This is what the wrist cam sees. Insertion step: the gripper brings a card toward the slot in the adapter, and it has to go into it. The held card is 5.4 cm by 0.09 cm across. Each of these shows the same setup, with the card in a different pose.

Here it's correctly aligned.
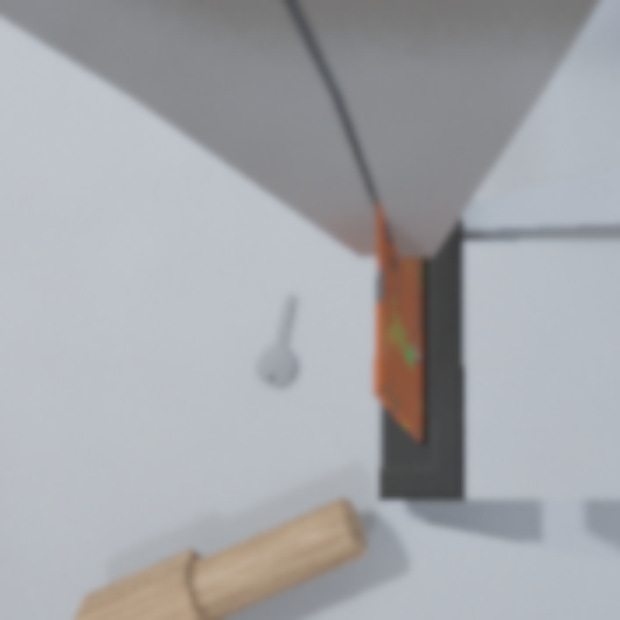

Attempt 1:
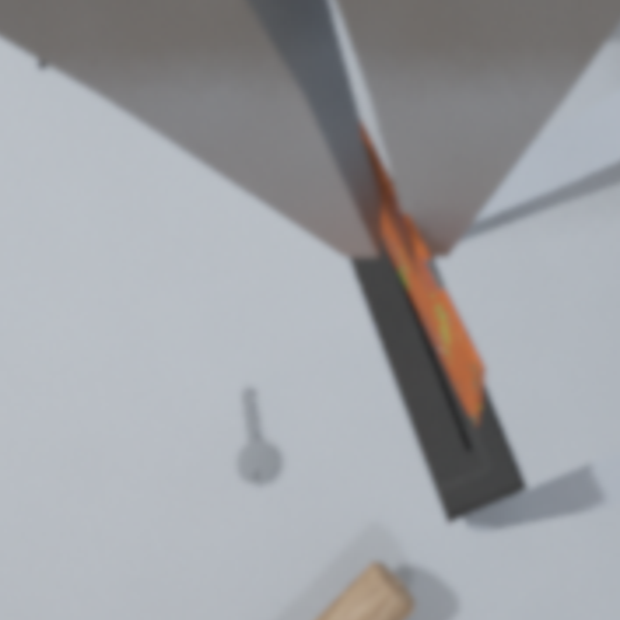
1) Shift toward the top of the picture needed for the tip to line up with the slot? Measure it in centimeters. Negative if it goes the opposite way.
-0.23
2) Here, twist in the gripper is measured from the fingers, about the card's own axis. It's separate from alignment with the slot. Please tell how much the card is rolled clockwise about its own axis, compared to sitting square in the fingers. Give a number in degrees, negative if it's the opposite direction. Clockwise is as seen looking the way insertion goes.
-26
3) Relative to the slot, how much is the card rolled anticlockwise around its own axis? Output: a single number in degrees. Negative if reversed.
4
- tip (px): (422, 314)
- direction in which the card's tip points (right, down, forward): [0.02, 0.28, 0.96]

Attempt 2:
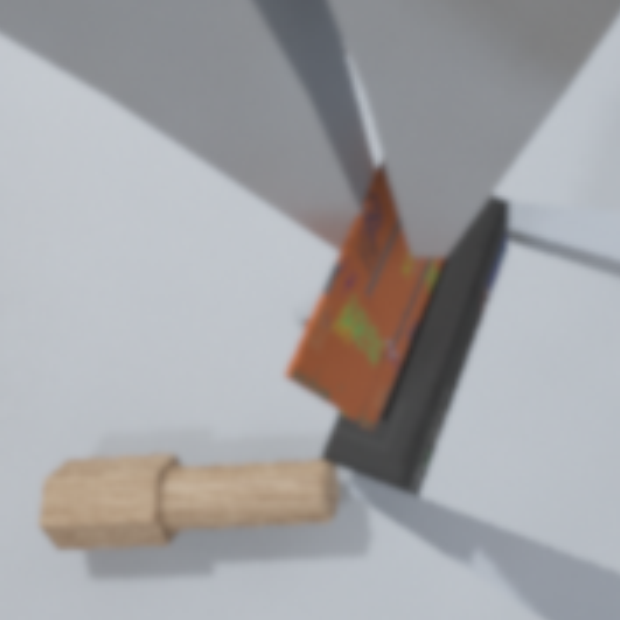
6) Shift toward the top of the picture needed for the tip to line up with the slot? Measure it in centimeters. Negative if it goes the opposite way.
0.32
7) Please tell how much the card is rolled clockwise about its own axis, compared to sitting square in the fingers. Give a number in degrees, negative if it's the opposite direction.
22
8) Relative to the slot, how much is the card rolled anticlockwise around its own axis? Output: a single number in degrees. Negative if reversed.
-2
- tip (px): (418, 314)
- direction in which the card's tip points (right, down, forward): [0.02, 0.28, 0.96]

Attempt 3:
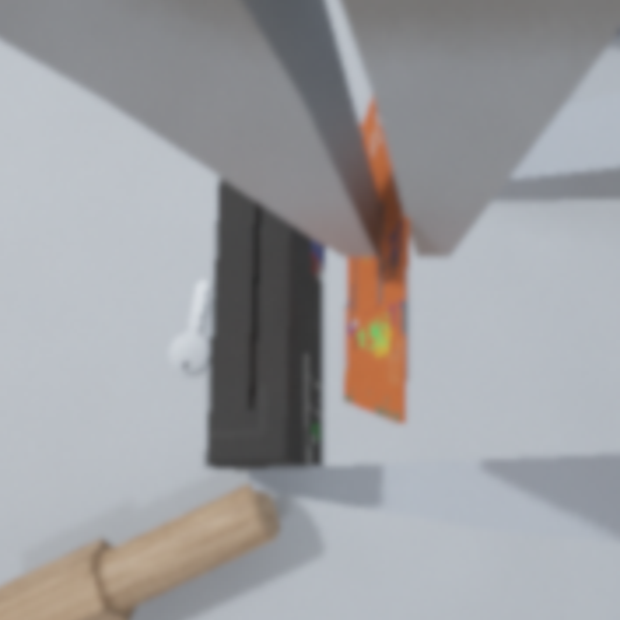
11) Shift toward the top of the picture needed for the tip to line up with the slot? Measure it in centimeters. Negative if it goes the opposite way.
-0.03
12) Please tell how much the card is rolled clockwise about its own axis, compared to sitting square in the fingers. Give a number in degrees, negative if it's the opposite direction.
1
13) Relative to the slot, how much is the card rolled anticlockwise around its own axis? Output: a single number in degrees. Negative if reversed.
-2
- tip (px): (348, 277)
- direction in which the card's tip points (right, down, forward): [-0.21, 0.15, 0.97]

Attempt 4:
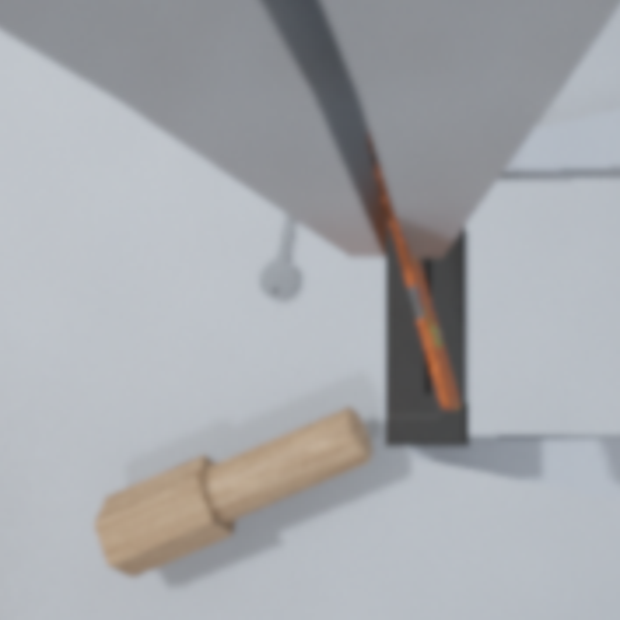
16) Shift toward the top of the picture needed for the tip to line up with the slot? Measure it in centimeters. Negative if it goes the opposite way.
0.36
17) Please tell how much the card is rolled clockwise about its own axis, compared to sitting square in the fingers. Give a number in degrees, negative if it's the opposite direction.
-16
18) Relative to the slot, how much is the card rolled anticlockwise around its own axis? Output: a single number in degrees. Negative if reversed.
16
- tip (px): (425, 289)
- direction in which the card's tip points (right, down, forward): [0.02, 0.20, 0.98]

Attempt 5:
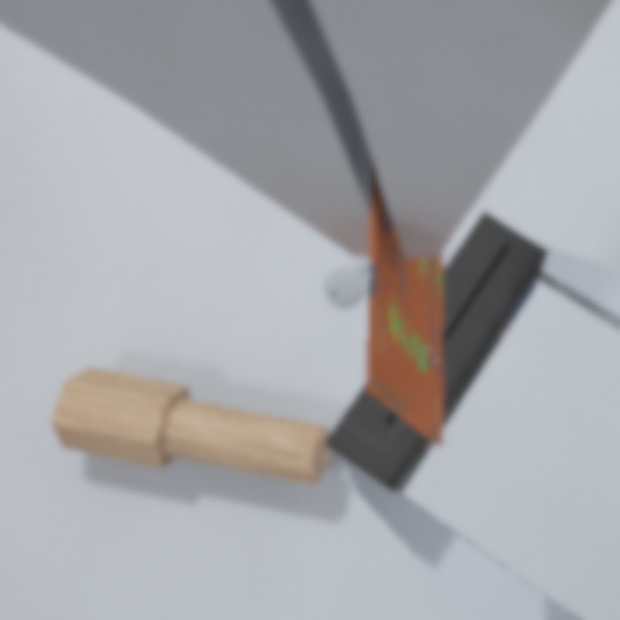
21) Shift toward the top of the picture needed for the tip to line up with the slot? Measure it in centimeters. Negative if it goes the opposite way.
0.26
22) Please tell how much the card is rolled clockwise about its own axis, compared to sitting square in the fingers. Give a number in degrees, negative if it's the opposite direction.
0
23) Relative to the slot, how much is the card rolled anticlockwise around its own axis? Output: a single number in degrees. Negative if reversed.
34
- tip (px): (440, 320)
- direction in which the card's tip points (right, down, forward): [0.08, 0.31, 0.95]

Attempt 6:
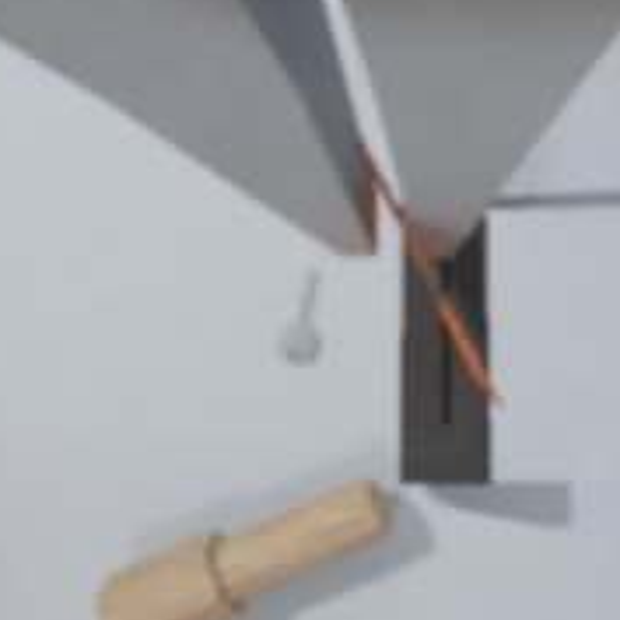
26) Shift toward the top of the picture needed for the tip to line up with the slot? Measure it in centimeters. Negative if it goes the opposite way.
0.01
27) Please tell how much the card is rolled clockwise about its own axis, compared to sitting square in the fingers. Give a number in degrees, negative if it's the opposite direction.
-27
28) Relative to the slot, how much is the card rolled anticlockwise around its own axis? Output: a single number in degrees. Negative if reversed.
27
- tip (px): (445, 299)
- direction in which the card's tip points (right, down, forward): [0.08, 0.23, 0.97]

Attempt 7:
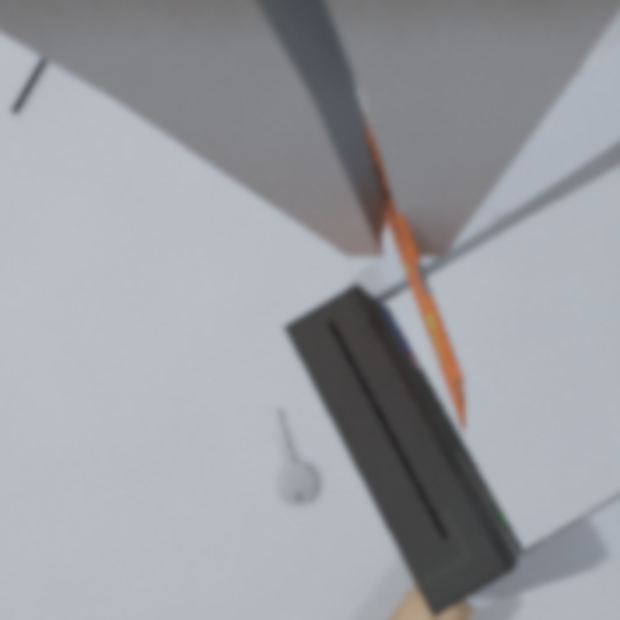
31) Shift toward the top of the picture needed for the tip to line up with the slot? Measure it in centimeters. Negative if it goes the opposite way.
-2.41
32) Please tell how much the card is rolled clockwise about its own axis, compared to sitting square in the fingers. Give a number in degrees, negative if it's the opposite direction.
-20
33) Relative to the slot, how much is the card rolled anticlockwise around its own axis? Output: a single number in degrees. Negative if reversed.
-9
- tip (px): (421, 314)
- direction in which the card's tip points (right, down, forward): [0.02, 0.28, 0.96]
